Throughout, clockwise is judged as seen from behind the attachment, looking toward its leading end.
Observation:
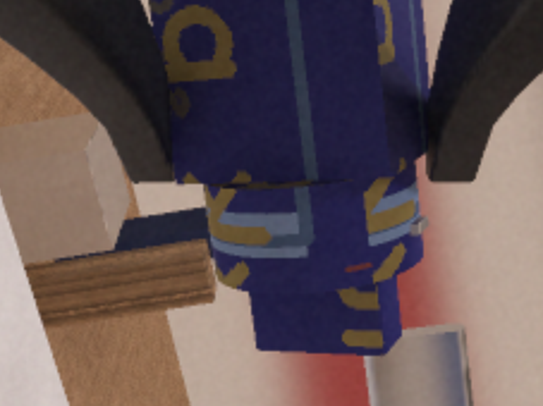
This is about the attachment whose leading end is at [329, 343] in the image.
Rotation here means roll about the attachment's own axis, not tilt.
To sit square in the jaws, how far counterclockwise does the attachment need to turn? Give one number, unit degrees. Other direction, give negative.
22
